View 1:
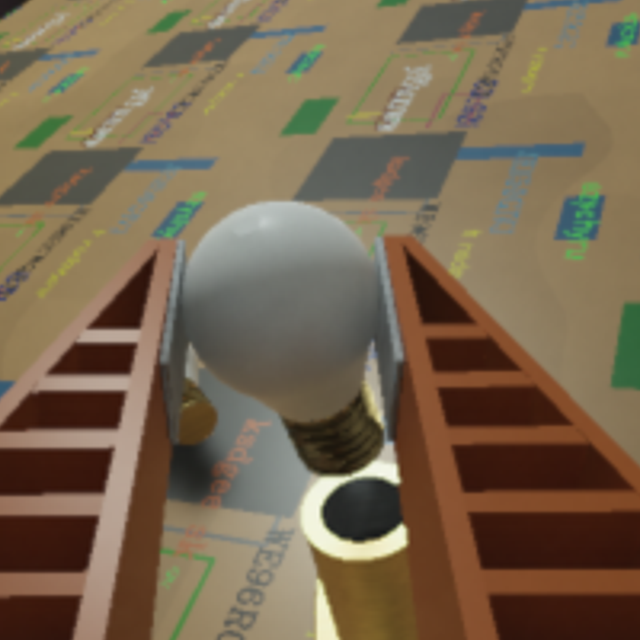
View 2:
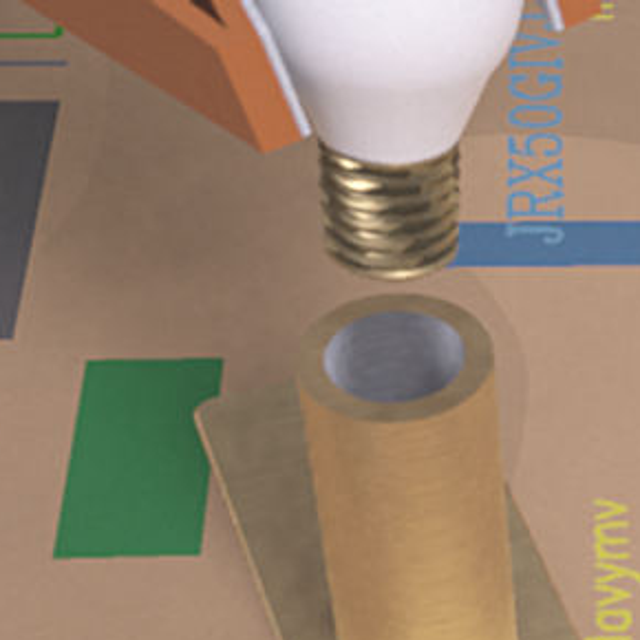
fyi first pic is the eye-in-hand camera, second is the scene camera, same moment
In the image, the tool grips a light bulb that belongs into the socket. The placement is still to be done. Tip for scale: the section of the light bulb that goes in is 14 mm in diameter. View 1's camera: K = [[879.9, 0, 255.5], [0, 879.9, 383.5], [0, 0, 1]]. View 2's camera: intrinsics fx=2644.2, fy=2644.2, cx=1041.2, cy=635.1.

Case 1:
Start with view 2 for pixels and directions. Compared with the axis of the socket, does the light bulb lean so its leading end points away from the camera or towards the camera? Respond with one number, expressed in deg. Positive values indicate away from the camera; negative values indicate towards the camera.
-7.0
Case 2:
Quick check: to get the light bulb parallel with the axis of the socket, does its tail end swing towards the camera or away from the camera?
Towards
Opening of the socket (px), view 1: (363, 508)
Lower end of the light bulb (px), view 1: (342, 444)
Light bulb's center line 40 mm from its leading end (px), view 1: (254, 243)
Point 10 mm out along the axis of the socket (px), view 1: (353, 465)
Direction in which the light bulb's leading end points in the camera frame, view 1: [0.34, 0.66, 0.67]
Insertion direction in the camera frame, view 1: [0.23, 0.75, 0.62]
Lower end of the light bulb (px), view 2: (391, 247)
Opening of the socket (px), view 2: (395, 356)
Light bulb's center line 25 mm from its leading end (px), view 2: (387, 26)
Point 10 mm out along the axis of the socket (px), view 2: (386, 284)
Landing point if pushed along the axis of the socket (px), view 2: (403, 354)
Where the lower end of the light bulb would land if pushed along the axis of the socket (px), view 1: (358, 508)
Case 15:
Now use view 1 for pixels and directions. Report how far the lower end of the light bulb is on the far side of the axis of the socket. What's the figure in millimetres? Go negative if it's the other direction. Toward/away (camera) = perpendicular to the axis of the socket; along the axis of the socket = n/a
0.2
